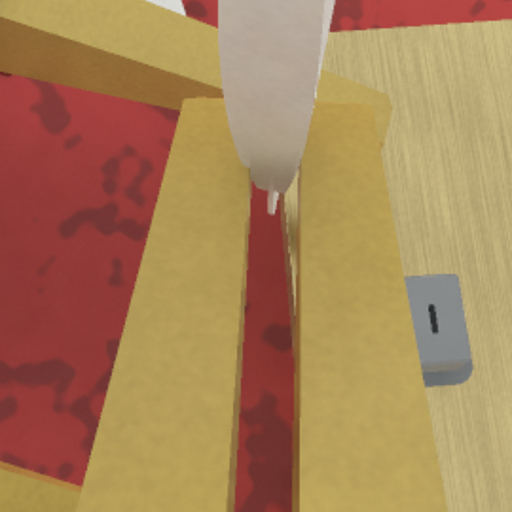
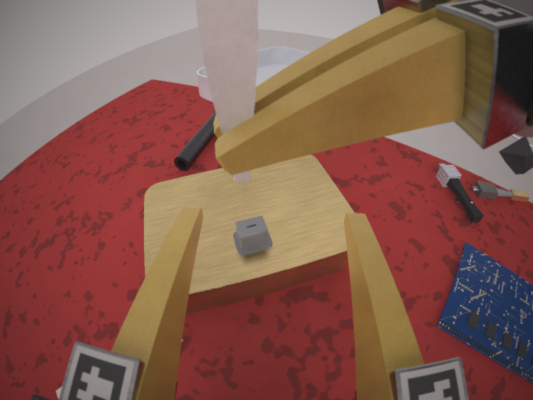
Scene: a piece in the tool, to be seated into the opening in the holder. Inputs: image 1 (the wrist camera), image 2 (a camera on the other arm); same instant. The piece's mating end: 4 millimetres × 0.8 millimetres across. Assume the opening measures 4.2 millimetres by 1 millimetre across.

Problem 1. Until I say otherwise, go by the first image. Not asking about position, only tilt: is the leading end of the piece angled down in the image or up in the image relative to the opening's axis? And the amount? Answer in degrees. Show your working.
Leading end at [274, 195]
30 mm back along its center line: [280, 80]
If it were straight, that would be at [280, 80]
The difference has a component of 0.0 px up in the image
At about 12.25 px/mm, that's 0.0 / 12.25 = 0.0 mm
Its top leans asin(0.0 / 30) = 0° that way
=> 0°
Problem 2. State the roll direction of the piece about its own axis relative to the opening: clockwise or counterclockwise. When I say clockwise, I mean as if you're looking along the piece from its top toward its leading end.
Clockwise
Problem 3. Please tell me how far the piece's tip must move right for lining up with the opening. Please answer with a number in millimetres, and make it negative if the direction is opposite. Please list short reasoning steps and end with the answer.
Leading end at [274, 195], opening at [433, 318]
Gap along the axis ≈ 48.3 mm
Pushed straight in, it lands at [269, 289]
Its miss has a component of 162.4 px left
Scale that way ≈ 6.83 px/mm
Offset = 162.4 / 6.83 = 23.8 mm
=> 23.8
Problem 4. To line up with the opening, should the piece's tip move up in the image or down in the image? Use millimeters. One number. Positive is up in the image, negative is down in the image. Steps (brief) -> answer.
Leading end at [274, 195], opening at [433, 318]
Gap along the axis ≈ 48.3 mm
Pushed straight in, it lands at [269, 289]
Its miss has a component of 29.1 px up in the image
Scale that way ≈ 6.89 px/mm
Offset = 29.1 / 6.89 = 4.2 mm
=> -4.2
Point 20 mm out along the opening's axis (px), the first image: [458, 291]
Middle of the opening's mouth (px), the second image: [251, 226]
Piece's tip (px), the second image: [242, 180]
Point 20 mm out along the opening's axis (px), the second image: [248, 193]
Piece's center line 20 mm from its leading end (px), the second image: [235, 107]
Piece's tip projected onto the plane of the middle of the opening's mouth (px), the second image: [252, 274]
